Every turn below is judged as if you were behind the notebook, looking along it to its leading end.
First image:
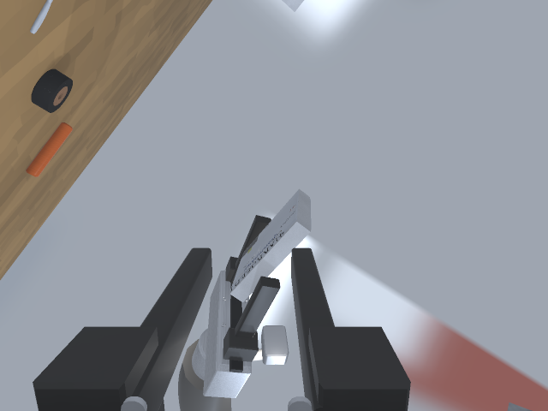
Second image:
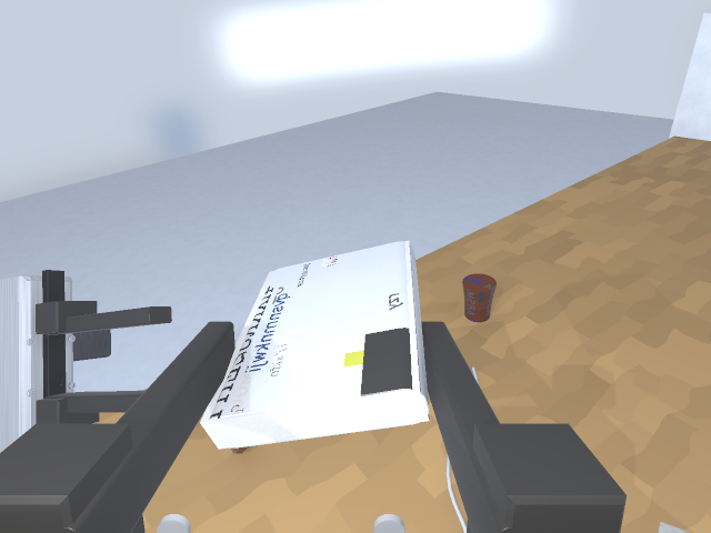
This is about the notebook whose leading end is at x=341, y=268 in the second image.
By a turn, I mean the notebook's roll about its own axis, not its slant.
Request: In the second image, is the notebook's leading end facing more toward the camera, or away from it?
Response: Away
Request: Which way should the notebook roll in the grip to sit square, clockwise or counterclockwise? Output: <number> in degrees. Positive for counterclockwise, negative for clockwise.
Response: -17
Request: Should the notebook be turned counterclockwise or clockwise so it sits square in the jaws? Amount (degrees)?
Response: Clockwise, 17°
